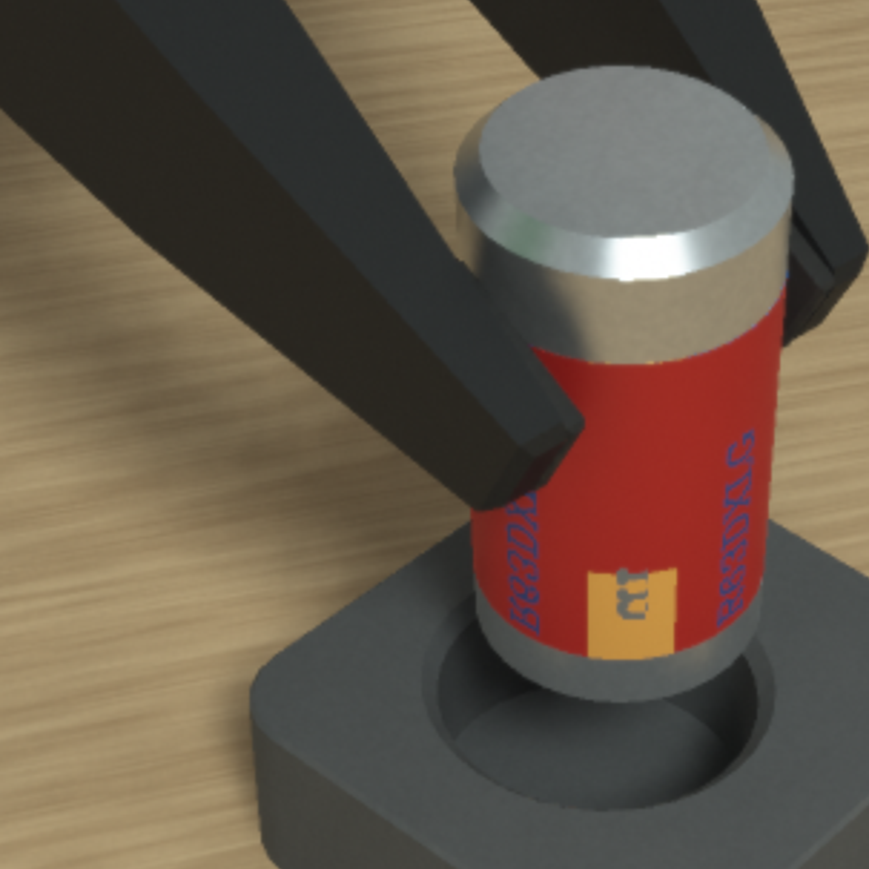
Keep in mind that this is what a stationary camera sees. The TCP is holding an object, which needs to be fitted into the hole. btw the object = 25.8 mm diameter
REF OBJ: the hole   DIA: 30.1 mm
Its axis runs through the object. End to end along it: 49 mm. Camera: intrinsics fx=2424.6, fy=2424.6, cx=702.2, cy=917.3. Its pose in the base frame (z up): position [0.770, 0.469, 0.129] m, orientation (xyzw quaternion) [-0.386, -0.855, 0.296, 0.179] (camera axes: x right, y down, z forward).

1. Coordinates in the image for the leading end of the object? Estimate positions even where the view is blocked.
[618, 613]
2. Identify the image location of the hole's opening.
[599, 680]
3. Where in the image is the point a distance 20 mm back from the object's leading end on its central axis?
[620, 444]
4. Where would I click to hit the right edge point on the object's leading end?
[737, 618]
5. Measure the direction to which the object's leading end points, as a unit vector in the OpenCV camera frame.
[-0.04, 0.61, 0.79]
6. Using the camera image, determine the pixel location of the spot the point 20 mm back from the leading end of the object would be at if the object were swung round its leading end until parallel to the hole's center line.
[630, 438]
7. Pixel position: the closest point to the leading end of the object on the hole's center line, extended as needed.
[603, 622]
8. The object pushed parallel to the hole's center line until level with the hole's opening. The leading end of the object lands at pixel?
[614, 671]
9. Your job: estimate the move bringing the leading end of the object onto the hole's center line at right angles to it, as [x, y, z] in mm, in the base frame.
[1.9, -0.2, 0.0]
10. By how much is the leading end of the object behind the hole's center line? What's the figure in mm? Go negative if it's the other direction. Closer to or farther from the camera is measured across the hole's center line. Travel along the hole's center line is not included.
1.3
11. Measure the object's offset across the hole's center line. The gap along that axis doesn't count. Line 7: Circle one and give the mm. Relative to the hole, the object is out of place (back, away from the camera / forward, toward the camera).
Back, away from the camera, 1.3 mm
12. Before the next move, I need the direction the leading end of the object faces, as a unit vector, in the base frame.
[-0.06, 0.01, -1.00]
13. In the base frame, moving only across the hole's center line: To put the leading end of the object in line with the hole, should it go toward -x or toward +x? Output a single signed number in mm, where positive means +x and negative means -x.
1.9
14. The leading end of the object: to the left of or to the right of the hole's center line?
Right
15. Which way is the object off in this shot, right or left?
It's off to the right.
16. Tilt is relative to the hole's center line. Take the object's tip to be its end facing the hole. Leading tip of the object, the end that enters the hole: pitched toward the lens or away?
Away
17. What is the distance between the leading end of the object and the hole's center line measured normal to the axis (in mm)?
1.9
